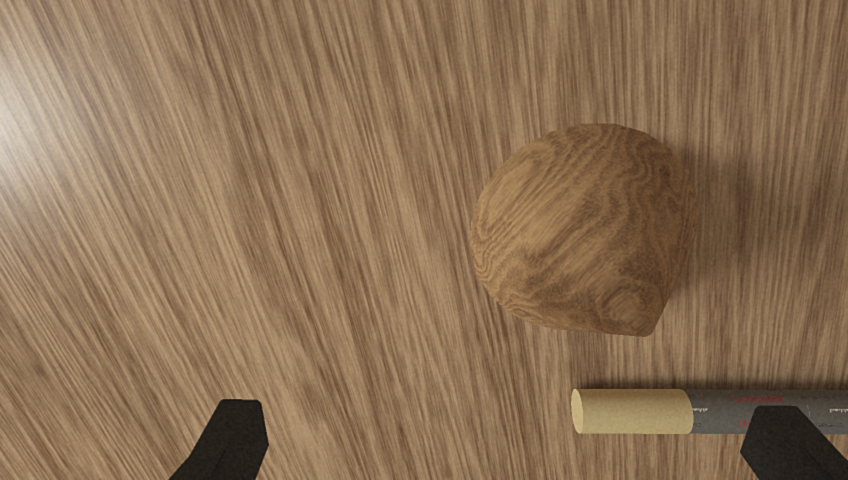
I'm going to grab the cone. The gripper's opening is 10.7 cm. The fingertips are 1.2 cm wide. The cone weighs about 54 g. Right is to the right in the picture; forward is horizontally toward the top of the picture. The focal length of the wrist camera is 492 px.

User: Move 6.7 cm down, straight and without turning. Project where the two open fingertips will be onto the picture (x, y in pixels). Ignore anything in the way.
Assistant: (325, 280) and (634, 282)

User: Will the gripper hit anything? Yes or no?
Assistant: Yes

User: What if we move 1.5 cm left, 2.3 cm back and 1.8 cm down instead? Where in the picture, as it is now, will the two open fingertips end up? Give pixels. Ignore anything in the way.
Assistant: (244, 437) and (631, 442)

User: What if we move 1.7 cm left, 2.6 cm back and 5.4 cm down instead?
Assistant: (275, 363) and (584, 366)

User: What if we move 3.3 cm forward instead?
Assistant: (243, 295) and (792, 299)

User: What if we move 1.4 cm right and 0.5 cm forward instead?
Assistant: (325, 405) and (818, 411)

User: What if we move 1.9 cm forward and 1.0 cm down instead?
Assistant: (268, 328) and (744, 332)

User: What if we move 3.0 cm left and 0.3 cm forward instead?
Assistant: (132, 410) and (613, 416)

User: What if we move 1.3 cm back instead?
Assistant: (273, 464) and (730, 471)
